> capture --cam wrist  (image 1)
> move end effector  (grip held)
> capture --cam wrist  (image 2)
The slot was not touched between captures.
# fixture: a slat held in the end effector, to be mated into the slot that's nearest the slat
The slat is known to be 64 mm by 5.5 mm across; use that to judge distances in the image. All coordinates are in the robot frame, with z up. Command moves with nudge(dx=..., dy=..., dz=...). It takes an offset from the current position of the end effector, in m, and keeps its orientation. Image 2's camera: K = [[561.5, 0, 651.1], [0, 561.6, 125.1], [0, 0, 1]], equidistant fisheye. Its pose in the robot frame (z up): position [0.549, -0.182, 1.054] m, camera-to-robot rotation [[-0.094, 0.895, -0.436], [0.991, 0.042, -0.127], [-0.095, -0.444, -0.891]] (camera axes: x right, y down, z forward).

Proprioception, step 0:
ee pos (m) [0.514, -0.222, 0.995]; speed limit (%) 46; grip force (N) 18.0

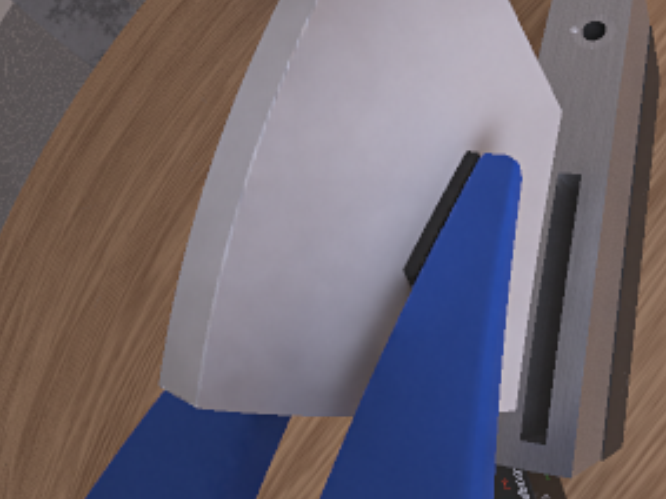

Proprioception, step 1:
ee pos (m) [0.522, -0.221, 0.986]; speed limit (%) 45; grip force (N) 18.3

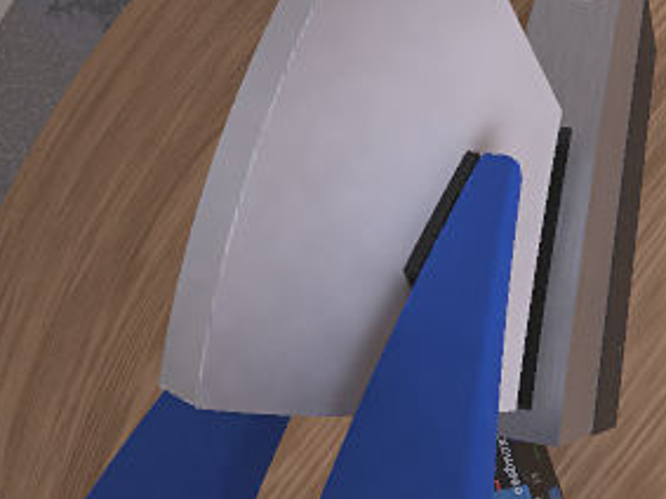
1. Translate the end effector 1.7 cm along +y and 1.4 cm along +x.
nudge(dx=0.014, dy=0.017, dz=0.000)

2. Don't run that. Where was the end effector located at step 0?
[0.514, -0.222, 0.995]
